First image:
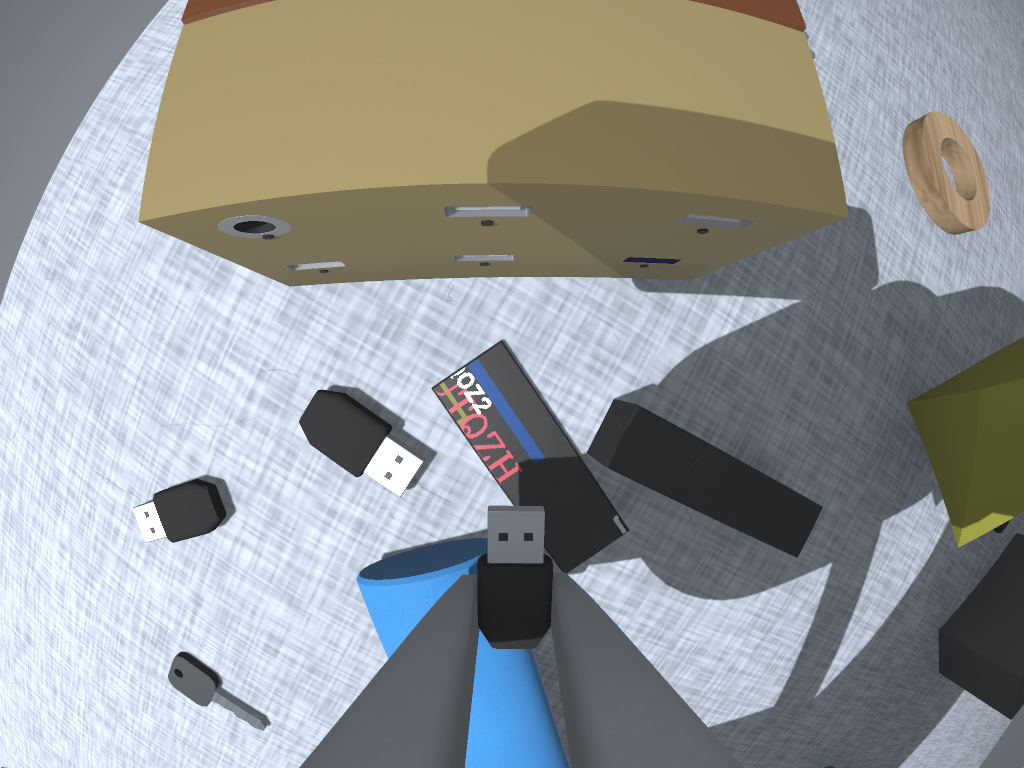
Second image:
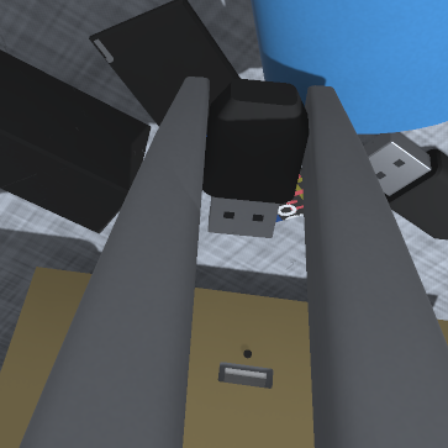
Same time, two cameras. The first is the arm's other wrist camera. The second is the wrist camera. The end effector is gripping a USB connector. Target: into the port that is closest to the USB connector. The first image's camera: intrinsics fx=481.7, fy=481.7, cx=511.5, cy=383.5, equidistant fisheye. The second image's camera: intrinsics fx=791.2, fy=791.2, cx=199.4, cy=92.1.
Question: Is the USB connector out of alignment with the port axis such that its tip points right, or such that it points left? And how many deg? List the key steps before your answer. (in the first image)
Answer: Tip at [516, 508]
30 mm back along its center line: [514, 629]
If it were straight, that would be at [518, 629]
The difference has a component of 4.6 px left
At about 4.36 px/mm, that's 4.6 / 4.36 = 1.1 mm
Its tail end leans asin(1.1 / 30) = 2° that way, so its tip points right
=> 2° right
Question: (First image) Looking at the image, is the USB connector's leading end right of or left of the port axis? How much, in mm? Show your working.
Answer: Tip at [516, 508], port at [485, 258]
Gap along the axis ≈ 52.6 mm
Pushed straight in, it lands at [510, 257]
Its miss has a component of 25.6 px right
Scale that way ≈ 4.82 px/mm
Offset = 25.6 / 4.82 = 5.3 mm
=> 5.3 mm right
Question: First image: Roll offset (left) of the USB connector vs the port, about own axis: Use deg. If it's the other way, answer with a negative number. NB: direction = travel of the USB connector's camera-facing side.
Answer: 4
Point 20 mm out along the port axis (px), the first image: [486, 354]
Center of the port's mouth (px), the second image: [245, 375]
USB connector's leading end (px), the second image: [240, 226]
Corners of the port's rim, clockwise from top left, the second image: [220, 361], [273, 368], [272, 388], [217, 381]
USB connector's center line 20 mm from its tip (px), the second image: [253, 152]
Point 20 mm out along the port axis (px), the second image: [253, 327]
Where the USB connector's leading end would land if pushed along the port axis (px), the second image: [222, 371]
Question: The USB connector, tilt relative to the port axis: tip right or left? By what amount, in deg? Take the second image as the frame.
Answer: 2° left
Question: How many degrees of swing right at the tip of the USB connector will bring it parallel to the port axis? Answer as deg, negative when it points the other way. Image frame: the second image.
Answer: 2
